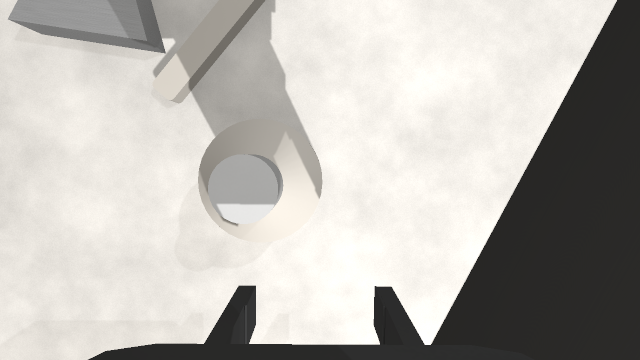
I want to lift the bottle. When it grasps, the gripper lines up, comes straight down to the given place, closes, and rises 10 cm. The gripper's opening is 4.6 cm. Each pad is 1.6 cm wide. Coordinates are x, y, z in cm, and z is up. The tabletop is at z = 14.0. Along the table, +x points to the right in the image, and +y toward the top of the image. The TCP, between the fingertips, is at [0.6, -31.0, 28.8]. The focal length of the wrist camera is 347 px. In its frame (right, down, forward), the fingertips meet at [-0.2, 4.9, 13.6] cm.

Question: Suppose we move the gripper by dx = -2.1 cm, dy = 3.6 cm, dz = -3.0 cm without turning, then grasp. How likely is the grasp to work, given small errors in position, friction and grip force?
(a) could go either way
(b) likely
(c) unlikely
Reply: a
